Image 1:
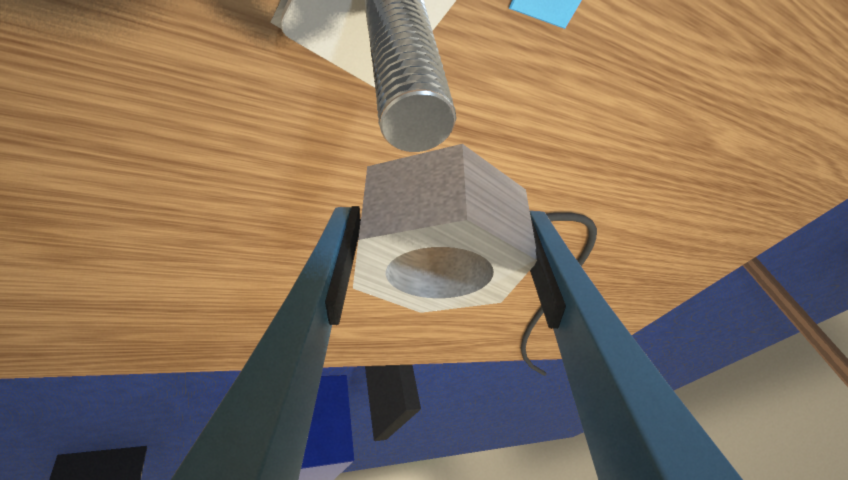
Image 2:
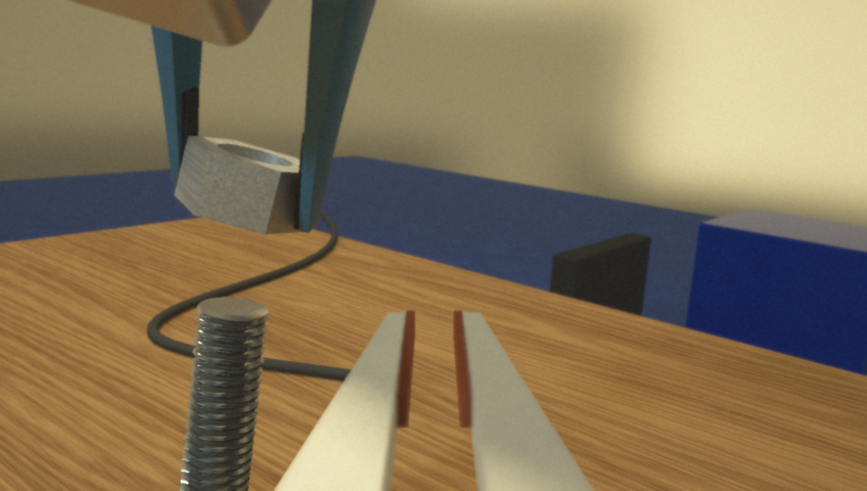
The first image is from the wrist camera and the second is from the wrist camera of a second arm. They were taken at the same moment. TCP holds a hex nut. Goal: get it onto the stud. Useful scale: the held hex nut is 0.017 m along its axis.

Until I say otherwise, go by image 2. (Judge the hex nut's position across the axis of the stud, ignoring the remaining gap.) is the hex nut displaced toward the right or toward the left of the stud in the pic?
toward the left
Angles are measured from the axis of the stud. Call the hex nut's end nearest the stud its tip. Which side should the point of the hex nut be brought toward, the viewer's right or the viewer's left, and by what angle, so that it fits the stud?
The viewer's right, 8°
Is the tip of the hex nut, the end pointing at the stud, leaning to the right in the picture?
No
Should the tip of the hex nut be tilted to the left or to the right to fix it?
The tip should be tilted to the right.
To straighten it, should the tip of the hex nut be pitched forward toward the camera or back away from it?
The tip should be pitched forward toward the camera.
